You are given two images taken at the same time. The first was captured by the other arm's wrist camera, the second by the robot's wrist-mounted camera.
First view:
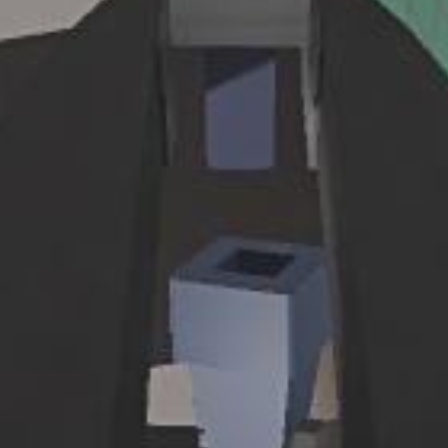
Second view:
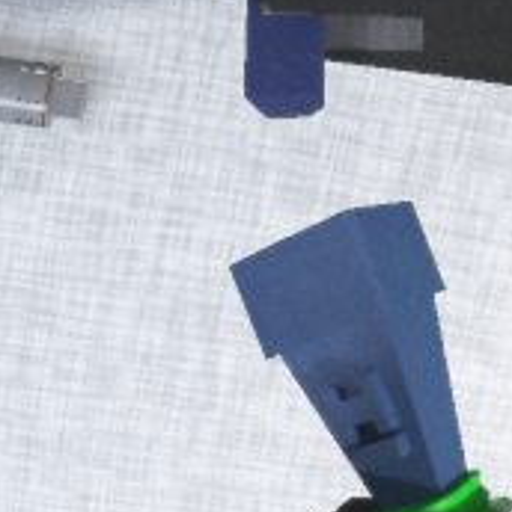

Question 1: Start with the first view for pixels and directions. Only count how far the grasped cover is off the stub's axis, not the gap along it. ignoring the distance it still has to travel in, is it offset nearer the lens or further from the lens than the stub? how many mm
nearer the lens, 4.6 mm

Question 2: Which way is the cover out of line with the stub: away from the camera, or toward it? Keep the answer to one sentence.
It is out of line toward the camera.

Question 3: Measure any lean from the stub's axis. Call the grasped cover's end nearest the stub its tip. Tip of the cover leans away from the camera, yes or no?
Yes

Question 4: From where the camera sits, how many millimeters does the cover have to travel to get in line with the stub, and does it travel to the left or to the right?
2.0 mm, to the left

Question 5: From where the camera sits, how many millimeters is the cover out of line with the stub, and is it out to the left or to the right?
2.0 mm, to the right

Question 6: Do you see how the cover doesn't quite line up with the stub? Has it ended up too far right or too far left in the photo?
It's ended up too far right.
